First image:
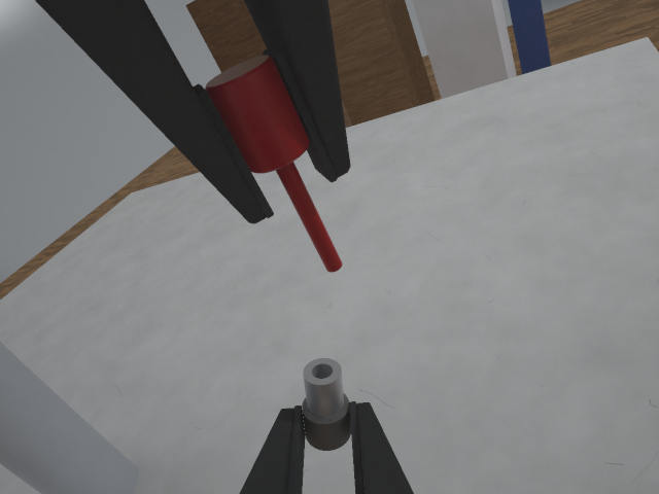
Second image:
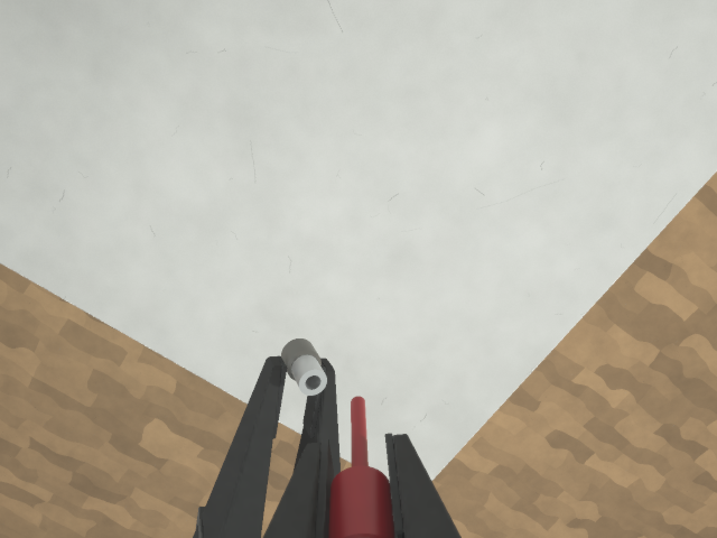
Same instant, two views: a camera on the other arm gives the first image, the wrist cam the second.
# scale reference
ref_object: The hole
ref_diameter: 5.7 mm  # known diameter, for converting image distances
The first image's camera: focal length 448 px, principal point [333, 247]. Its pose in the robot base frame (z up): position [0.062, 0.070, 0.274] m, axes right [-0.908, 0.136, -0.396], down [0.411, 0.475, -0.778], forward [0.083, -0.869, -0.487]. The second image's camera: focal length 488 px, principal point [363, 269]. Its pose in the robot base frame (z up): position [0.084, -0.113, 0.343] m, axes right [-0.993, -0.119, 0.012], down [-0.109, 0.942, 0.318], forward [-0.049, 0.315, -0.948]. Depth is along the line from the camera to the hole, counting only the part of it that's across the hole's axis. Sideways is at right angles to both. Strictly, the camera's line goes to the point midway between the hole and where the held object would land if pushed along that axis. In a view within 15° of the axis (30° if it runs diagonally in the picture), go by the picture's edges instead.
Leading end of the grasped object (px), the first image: [335, 267]
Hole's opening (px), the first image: [322, 371]
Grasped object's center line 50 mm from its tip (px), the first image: [243, 83]
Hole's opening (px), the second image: [313, 382]
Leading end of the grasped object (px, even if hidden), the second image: [358, 401]
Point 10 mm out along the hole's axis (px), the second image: [321, 397]
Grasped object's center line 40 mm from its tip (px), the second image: [361, 510]
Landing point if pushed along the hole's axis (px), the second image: [331, 361]
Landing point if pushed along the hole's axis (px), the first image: [340, 348]
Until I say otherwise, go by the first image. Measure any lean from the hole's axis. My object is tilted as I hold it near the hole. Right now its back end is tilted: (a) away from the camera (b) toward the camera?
b
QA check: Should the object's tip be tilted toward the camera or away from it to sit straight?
The tip should be tilted 8° toward the camera.
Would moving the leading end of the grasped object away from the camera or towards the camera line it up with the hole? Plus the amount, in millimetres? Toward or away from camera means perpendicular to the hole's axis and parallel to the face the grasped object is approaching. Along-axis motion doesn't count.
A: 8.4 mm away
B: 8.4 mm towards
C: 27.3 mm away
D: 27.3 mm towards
B
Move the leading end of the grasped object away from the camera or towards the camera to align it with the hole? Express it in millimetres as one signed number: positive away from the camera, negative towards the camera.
-8.4
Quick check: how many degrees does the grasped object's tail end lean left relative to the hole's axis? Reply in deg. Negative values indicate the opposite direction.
18
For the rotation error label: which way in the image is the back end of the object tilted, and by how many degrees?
Left, 18°
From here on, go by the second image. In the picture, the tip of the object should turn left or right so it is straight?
left
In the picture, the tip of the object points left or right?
right
